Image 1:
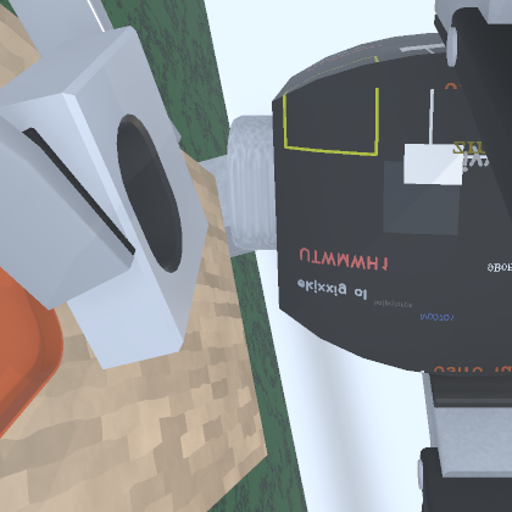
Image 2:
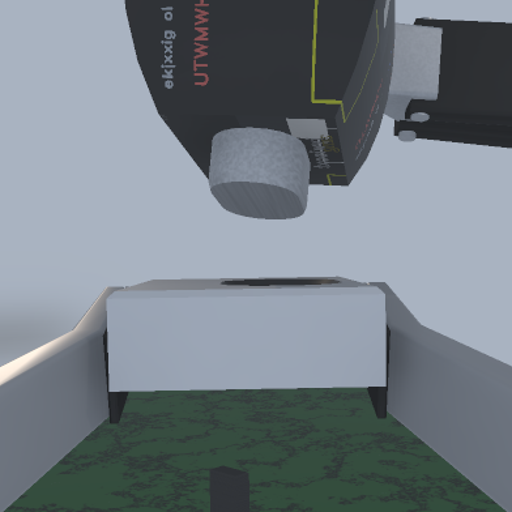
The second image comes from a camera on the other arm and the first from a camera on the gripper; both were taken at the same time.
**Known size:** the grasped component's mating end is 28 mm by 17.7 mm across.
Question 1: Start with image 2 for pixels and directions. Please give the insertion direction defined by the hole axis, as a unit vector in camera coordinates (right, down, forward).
[0.02, 1.00, 0.08]
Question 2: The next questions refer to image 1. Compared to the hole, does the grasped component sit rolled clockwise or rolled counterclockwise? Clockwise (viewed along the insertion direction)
clockwise
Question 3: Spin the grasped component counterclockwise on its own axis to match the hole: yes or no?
yes
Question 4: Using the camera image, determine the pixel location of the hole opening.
(153, 194)
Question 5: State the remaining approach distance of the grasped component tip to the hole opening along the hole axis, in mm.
15.6 mm
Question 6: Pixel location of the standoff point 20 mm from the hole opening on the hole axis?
(252, 171)
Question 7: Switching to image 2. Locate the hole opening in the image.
(279, 281)
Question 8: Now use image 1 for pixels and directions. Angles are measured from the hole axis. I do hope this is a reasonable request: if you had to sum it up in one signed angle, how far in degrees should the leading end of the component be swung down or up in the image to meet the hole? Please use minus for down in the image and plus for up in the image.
-13.2°
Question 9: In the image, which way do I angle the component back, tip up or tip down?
Tip down
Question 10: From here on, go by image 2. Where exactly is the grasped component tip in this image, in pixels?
(258, 202)
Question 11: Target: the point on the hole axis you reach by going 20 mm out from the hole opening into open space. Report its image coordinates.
(278, 177)
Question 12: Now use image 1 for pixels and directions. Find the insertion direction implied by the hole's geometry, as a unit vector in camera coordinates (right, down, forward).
[-0.97, 0.23, -0.01]
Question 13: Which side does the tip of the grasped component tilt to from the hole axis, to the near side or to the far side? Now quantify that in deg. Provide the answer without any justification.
0.6° to the far side
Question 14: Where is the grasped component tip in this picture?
(237, 182)
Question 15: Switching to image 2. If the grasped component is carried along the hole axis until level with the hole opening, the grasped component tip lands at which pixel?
(260, 281)
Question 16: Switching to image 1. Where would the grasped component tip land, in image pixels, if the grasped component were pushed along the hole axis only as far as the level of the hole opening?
(162, 200)
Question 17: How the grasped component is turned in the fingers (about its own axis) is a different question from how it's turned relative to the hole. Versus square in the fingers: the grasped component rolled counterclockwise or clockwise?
clockwise
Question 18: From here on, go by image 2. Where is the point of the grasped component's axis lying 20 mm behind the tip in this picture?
(267, 105)
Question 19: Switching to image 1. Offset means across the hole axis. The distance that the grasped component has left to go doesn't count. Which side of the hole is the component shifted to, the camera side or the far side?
The far side, 5.0 mm.
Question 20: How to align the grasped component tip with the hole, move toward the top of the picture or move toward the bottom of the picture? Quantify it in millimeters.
1.6 mm up
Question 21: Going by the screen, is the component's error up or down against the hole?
The error is down on the screen.
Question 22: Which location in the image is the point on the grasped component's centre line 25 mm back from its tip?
(359, 182)
